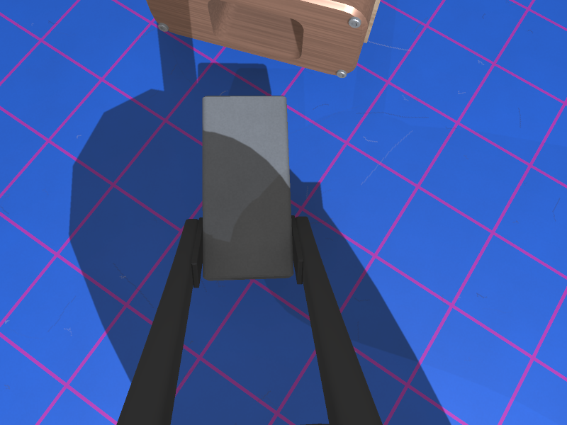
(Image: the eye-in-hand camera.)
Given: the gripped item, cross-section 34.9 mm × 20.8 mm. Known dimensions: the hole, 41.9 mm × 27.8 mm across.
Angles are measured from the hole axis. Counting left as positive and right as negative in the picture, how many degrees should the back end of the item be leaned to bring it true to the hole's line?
18°

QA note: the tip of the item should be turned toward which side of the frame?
Right

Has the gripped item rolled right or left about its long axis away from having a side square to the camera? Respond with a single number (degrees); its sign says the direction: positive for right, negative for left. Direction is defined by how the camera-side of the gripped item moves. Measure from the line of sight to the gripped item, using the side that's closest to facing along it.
0

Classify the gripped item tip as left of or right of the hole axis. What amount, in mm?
5.9 mm right

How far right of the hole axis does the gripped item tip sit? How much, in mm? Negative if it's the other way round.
5.9

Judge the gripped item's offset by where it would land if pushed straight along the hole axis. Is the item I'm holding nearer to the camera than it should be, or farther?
It's farther than it should be.

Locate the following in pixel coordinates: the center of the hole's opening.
(256, 31)

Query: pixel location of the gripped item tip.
(245, 105)

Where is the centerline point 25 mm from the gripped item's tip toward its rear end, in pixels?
(246, 160)

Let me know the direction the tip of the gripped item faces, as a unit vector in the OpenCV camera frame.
[-0.04, -0.98, 0.19]

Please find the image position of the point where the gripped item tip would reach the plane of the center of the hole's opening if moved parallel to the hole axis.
(265, 44)

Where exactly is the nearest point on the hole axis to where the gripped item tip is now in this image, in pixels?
(234, 94)

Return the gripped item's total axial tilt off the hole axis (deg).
18
